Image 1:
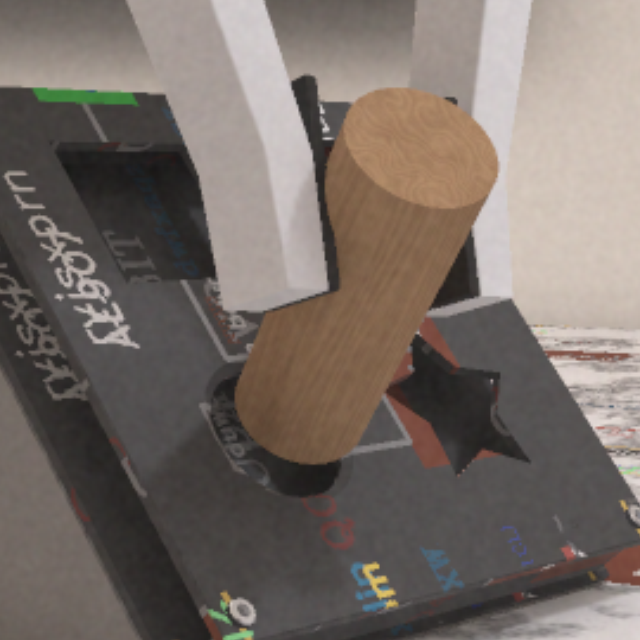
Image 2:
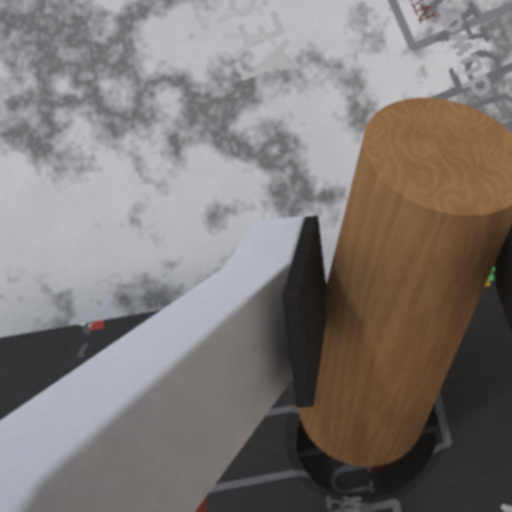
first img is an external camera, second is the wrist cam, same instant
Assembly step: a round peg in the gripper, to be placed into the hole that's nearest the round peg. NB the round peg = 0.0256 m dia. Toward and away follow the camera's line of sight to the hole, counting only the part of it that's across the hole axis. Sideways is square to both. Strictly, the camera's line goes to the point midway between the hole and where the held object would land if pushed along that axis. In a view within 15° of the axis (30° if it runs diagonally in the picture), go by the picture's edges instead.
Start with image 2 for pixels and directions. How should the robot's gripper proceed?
Tilt the round peg's rear end 15.9 deg to the left and 4.9 deg further from the camera, pivoting on its tip. Then guide it straight in.
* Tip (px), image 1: (300, 408)
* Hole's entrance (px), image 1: (280, 429)
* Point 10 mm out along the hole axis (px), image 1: (308, 399)
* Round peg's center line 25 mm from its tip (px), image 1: (339, 324)
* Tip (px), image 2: (362, 404)
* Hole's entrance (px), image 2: (365, 425)
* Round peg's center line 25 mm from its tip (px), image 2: (387, 329)
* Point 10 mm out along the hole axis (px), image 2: (361, 396)
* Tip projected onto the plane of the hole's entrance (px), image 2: (365, 425)
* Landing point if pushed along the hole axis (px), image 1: (280, 429)
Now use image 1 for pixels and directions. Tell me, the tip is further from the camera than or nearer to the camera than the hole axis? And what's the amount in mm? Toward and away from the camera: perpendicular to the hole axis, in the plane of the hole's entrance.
0.0 mm
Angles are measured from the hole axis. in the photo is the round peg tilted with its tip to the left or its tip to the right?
right
